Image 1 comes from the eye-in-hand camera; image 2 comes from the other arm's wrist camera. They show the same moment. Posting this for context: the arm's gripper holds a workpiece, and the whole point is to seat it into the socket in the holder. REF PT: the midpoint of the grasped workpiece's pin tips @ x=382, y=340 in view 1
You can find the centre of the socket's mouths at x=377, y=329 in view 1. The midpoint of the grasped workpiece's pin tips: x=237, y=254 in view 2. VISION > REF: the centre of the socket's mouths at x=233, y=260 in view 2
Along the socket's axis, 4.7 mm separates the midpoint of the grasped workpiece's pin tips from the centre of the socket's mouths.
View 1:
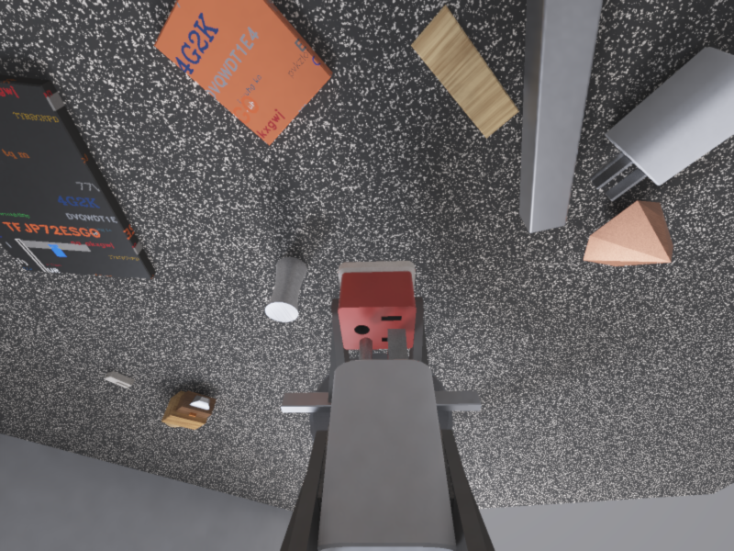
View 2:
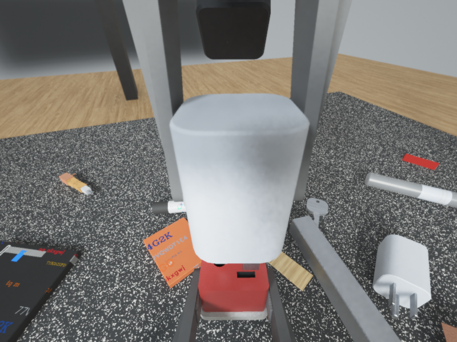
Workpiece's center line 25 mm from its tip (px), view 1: x=383, y=406
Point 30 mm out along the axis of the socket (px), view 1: x=378, y=406
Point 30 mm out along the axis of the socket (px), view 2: x=232, y=210
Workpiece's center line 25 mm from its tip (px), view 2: x=237, y=211
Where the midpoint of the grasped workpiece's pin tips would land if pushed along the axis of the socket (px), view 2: x=237, y=261
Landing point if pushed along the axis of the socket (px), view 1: x=381, y=330
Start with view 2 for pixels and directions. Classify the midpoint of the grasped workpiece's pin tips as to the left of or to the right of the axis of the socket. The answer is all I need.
Right
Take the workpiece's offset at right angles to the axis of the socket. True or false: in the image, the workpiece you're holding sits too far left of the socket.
False
